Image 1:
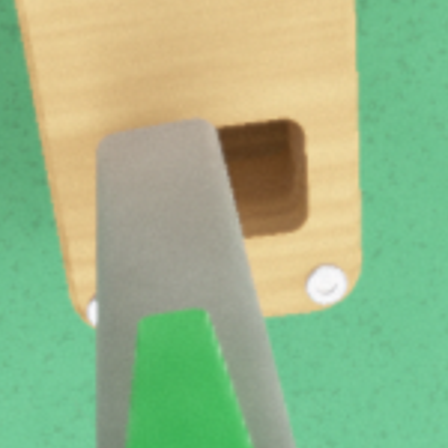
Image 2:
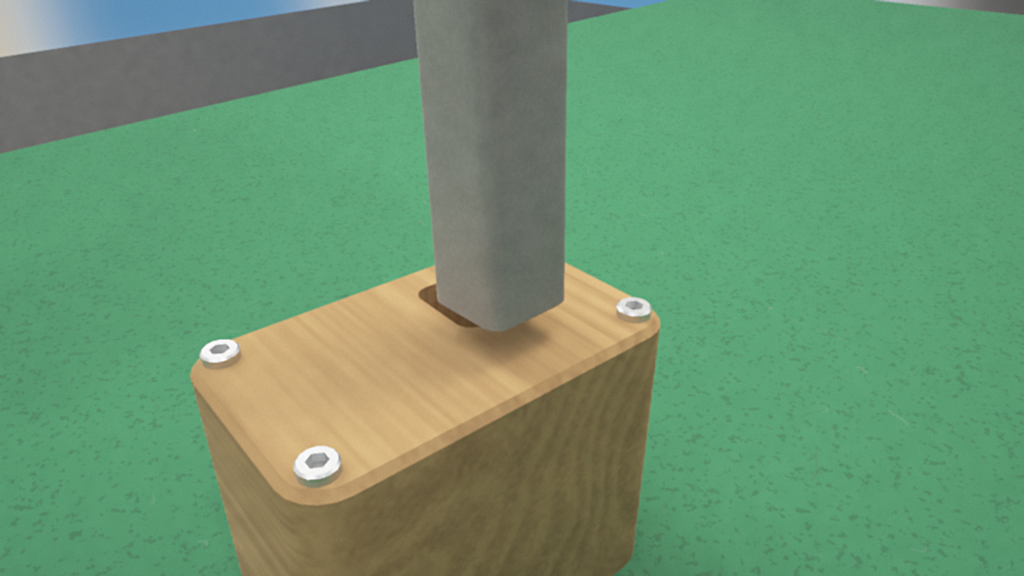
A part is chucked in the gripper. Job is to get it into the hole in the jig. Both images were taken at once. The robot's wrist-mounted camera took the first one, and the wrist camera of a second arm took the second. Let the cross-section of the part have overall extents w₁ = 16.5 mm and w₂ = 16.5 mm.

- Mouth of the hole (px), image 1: (246, 182)
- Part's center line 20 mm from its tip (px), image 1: (169, 242)
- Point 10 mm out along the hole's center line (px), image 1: (252, 210)
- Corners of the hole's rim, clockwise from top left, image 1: (179, 132), (304, 115), (310, 230), (192, 245)
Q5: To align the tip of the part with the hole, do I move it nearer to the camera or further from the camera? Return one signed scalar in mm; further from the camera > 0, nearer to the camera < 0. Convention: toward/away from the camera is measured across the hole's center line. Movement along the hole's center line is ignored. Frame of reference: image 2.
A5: 11.6
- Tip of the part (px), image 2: (500, 301)
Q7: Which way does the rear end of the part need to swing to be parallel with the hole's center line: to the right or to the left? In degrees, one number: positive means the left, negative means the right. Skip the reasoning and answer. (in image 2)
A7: -1
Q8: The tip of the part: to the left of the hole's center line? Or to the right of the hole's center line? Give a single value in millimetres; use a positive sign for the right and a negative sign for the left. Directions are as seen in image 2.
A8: 4.1
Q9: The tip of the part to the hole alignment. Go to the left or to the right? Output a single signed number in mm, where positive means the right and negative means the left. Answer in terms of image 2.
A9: -4.1
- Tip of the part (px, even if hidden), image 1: (162, 181)
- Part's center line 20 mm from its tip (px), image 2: (496, 187)
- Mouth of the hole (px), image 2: (477, 295)
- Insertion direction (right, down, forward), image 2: [0.00, 0.87, 0.49]
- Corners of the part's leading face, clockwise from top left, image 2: (436, 301), (504, 272), (565, 302), (496, 335)
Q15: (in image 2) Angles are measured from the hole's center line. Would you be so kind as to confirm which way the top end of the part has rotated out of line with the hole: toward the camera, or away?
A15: Away
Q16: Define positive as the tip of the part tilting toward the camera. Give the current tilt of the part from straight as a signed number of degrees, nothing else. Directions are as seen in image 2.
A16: 2
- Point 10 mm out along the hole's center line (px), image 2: (475, 246)
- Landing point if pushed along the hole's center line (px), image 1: (161, 167)
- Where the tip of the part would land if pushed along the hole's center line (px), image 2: (501, 329)
